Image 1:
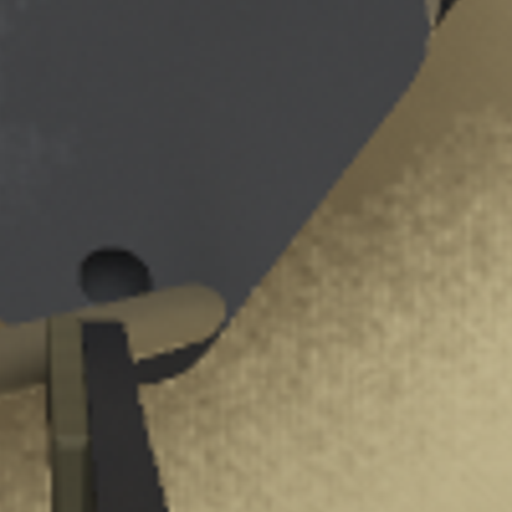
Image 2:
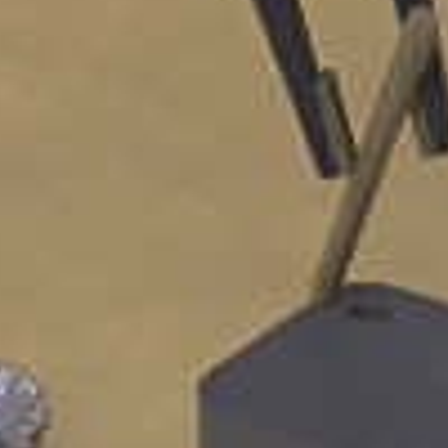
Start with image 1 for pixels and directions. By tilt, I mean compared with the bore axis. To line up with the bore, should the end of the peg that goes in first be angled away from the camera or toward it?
toward

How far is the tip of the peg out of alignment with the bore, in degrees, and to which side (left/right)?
20 degrees, right

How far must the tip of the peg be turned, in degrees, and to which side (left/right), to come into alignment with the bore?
20 degrees, left

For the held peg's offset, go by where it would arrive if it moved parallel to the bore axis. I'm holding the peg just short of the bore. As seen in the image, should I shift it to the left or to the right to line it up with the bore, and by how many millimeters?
To the left, 7.6 mm

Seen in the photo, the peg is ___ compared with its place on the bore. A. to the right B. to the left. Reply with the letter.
A
